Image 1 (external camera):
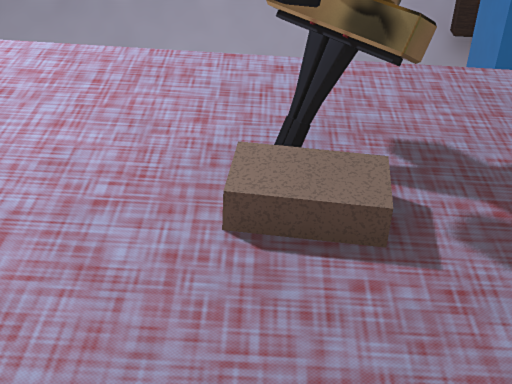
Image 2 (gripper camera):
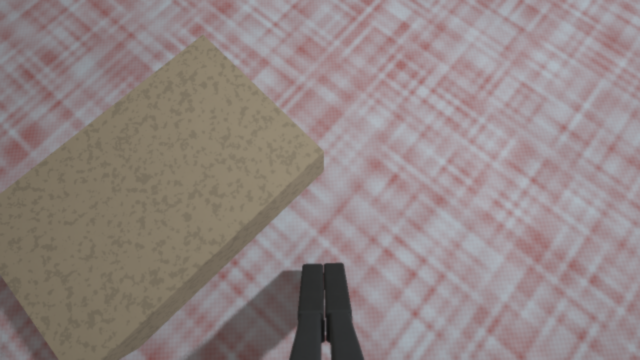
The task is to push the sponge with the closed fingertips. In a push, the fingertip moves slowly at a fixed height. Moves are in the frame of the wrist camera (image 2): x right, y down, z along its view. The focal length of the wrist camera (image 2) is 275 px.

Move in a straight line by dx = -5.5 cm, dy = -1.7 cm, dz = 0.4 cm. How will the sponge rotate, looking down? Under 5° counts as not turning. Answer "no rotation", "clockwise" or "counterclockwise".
clockwise

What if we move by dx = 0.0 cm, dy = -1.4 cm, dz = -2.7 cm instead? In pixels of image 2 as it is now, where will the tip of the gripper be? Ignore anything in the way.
(324, 260)
